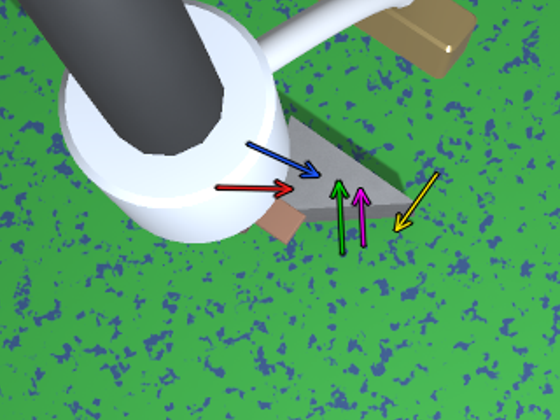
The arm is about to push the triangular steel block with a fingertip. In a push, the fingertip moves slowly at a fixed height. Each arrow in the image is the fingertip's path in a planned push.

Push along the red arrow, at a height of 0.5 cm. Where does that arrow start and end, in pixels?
From [217, 187] to [290, 189]

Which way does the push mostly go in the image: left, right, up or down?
right

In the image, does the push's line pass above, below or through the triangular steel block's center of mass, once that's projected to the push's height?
Through it

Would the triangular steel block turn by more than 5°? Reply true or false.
false
